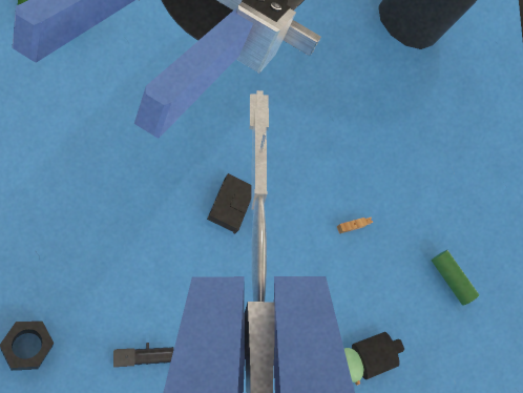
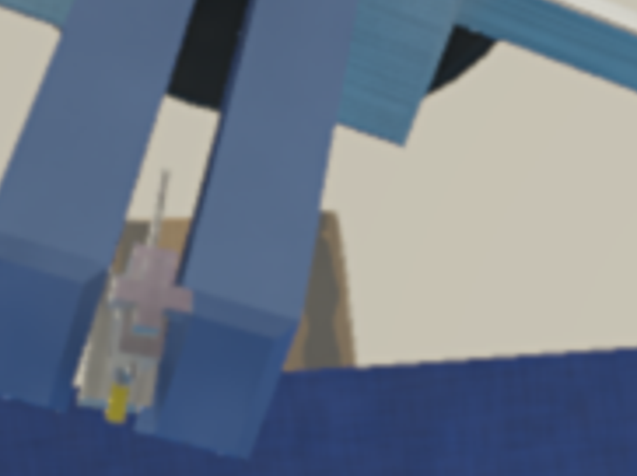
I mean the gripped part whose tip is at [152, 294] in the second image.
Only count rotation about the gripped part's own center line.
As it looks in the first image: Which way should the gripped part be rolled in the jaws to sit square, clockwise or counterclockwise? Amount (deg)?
counterclockwise, 7 degrees
